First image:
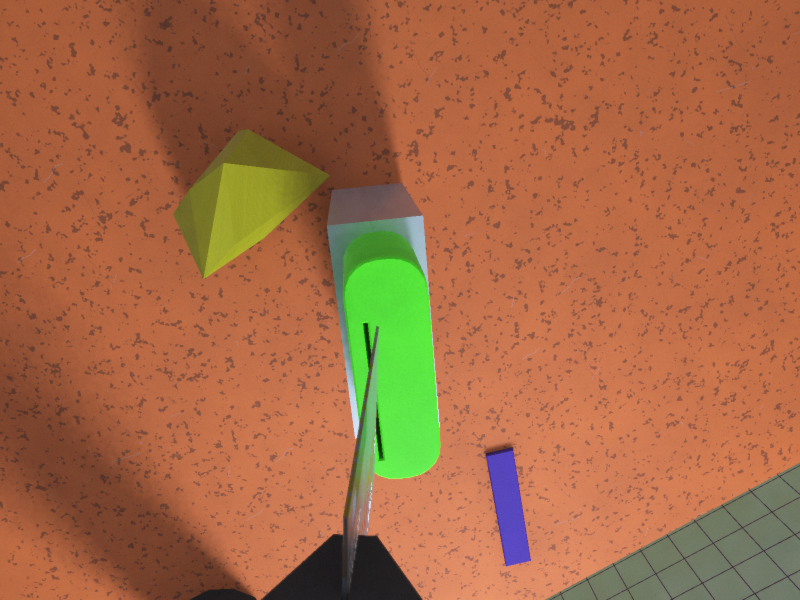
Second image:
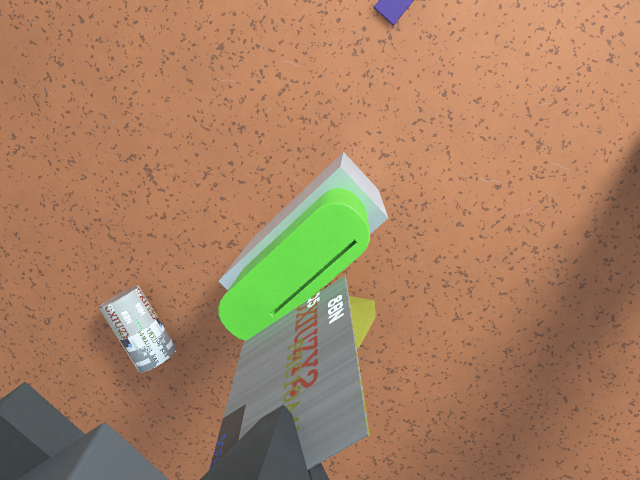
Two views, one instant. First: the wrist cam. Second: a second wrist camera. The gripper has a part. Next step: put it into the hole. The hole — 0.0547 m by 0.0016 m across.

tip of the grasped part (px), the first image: (375, 405)
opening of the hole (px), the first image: (373, 394)
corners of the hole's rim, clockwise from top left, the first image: (363, 325), (367, 325), (383, 457), (379, 458)
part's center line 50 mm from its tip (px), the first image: (361, 509)
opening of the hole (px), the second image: (312, 279)
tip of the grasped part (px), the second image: (293, 310)
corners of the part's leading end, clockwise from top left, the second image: (245, 340), (342, 277), (343, 278), (247, 341)
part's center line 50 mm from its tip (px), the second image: (285, 388)
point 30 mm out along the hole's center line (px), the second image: (306, 305)
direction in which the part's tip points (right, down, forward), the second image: [-0.01, -0.35, 0.94]
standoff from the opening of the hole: 23.0 mm
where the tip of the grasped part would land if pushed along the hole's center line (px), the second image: (299, 289)
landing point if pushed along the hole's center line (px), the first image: (372, 373)

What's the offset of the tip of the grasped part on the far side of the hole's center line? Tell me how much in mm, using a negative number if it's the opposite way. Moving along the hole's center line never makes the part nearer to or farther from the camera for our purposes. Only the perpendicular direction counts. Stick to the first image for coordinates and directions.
-8.2

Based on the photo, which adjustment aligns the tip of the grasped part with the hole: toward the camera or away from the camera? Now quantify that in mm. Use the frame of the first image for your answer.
away, 8.2 mm

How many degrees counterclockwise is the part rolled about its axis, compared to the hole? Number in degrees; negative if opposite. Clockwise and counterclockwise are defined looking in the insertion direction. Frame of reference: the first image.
-7.6

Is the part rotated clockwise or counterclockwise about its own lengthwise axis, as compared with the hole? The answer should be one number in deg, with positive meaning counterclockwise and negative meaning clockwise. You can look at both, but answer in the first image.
-7.6

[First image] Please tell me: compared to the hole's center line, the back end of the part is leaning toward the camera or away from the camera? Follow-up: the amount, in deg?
away, 0.1 degrees

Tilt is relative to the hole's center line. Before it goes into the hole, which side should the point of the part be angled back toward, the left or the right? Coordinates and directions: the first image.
It should be angled back toward the left.

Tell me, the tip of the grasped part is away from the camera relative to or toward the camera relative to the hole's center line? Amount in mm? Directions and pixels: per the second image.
away, 6.8 mm

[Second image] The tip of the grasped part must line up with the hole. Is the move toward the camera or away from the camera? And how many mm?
toward, 6.8 mm

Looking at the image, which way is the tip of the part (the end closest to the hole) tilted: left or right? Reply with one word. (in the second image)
left

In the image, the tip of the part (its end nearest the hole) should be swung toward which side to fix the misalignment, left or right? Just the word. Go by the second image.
right
